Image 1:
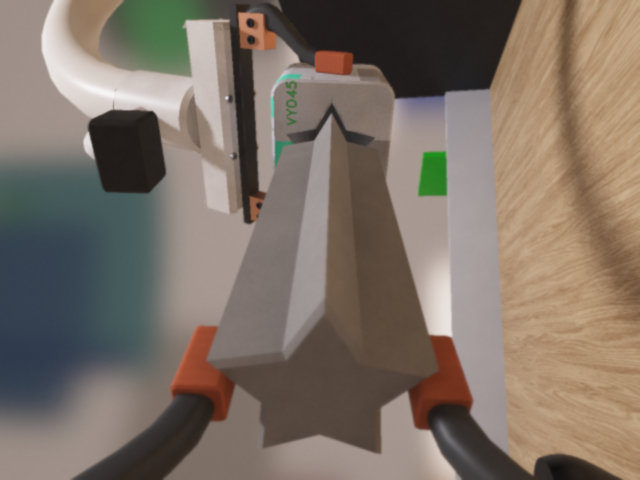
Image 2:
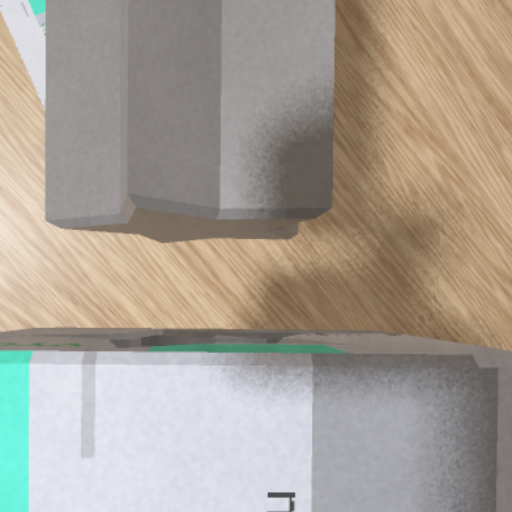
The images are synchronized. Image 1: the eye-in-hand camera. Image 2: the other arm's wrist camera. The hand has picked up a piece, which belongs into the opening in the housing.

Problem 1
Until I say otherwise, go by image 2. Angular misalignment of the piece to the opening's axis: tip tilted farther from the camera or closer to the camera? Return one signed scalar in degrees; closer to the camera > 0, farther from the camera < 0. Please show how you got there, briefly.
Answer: Tip at (192, 229)
30 mm back along its center line: (194, 30)
If it were straight, that would be at (194, 30)
The difference has a component of 0.0 px closer to the camera
At about 3.27 px/mm, that's 0.0 / 3.27 = 0.0 mm
Its rear end leans asin(0.0 / 30) = 0° that way
Answer: 0
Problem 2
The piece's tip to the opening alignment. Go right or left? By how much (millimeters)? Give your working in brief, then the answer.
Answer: Tip at (192, 229), opening at (191, 336)
Gap along the axis ≈ 16.2 mm
Pushed straight in, it lands at (191, 336)
Its miss has a component of 0.0 px right
Scale that way ≈ 6.57 px/mm
Offset = 0.0 / 6.57 = 0.0 mm
Answer: 0.0 mm
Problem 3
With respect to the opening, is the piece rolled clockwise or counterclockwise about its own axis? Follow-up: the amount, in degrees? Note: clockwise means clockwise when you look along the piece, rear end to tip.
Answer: 0 deg
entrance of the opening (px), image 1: (330, 150)
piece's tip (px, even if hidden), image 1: (329, 161)
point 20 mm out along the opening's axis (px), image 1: (329, 164)
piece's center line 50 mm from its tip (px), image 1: (328, 206)
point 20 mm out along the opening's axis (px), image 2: (193, 204)
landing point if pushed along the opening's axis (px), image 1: (330, 150)
